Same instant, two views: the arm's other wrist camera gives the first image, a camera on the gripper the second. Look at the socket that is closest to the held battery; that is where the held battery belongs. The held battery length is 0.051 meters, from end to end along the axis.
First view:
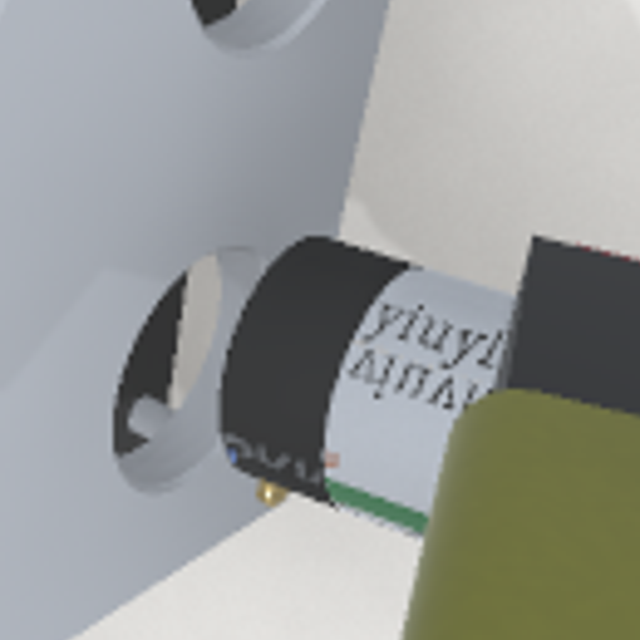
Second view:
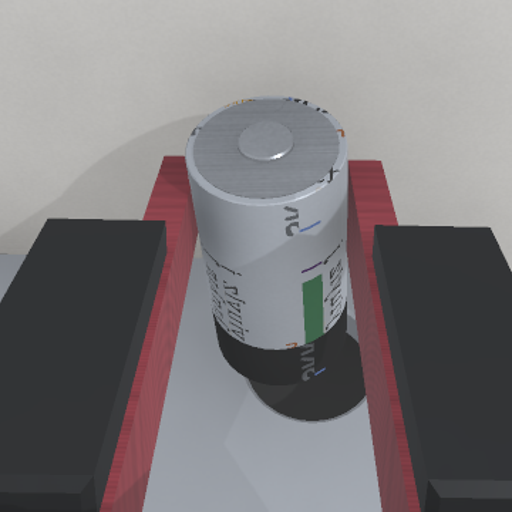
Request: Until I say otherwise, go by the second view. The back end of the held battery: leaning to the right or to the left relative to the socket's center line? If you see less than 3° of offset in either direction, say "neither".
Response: left
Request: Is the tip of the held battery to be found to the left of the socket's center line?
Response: yes
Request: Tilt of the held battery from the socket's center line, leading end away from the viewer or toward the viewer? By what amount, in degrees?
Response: 3° toward
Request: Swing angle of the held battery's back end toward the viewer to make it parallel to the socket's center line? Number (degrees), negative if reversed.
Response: 3
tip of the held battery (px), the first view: [285, 355]
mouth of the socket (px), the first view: [199, 371]
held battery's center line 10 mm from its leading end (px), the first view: [368, 383]
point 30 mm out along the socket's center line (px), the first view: [433, 483]
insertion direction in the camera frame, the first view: [-0.90, -0.37, 0.25]
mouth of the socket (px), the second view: [310, 356]
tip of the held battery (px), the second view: [282, 329]
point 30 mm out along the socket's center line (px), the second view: [318, 272]
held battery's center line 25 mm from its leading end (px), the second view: [275, 247]
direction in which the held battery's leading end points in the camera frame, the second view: [0.04, 0.74, 0.67]
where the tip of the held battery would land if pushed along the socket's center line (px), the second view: [281, 355]
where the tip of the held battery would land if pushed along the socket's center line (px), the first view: [209, 319]
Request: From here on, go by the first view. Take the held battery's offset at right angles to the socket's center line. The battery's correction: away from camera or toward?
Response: Away from the camera.
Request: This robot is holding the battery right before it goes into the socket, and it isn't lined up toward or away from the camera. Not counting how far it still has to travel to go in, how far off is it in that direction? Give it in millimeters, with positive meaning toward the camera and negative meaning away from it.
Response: +2.9 mm
